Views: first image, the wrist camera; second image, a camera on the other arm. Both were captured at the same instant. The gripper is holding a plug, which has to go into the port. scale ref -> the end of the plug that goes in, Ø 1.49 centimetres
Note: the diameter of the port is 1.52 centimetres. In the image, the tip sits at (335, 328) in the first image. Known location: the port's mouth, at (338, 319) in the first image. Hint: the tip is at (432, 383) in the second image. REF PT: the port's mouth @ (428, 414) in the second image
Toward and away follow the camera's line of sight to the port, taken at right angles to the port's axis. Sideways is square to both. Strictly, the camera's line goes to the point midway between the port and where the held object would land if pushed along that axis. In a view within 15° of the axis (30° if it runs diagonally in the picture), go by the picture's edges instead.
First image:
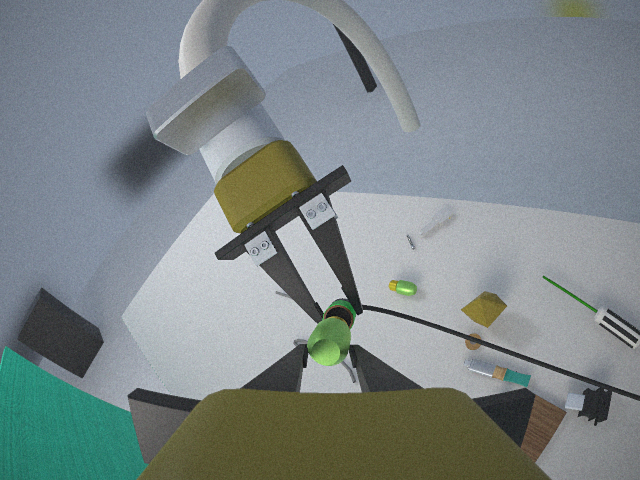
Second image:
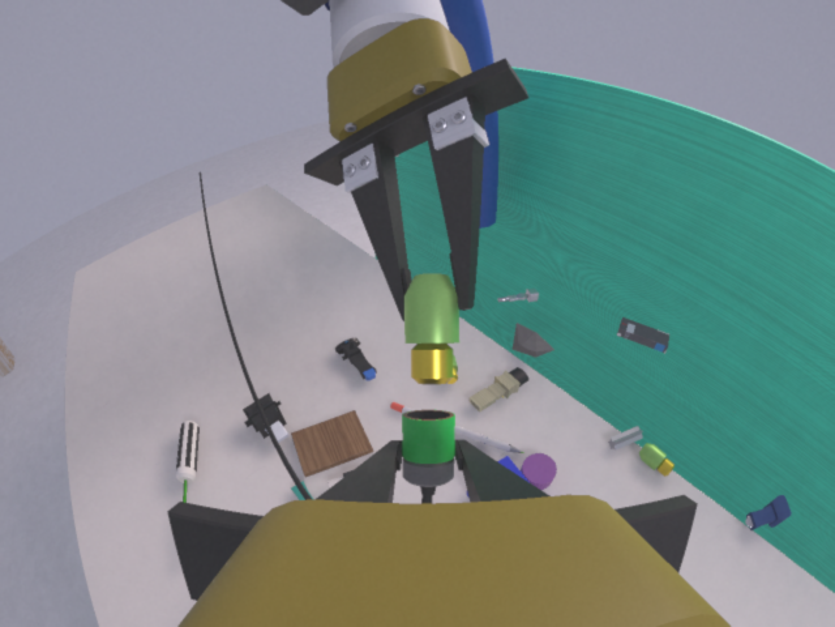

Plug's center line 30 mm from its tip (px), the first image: (328, 346)
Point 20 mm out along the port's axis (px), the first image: (333, 328)
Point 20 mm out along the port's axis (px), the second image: (428, 357)
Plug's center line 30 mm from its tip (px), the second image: (431, 297)
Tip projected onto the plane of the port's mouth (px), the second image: (432, 413)
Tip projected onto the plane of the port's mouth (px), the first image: (337, 323)

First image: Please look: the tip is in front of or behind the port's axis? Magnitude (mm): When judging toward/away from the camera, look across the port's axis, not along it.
Behind, 2 mm

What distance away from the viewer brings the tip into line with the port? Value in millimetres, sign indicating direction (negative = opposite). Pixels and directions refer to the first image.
-2

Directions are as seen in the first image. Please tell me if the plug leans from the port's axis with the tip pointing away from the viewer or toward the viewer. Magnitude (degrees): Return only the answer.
Toward, 0.8°

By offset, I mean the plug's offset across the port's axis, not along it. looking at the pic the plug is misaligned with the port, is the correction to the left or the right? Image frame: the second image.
to the left

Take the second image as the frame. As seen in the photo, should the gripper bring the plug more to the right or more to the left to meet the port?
It should bring it more to the left.
